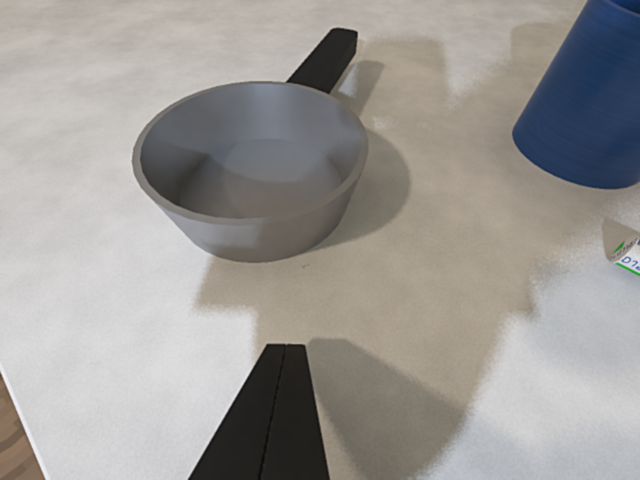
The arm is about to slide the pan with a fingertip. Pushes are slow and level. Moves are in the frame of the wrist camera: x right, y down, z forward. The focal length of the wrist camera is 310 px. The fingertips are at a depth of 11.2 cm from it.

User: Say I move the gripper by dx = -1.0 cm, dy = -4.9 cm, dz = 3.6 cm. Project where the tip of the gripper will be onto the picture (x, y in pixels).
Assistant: [274, 222]

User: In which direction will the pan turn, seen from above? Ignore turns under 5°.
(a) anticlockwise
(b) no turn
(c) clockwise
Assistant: b

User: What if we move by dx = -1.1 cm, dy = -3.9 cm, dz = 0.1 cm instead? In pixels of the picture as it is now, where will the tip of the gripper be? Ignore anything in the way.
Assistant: [255, 243]

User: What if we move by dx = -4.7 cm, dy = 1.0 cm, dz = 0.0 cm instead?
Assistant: [154, 380]

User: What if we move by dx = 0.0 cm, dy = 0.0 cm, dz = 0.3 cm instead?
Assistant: [287, 349]
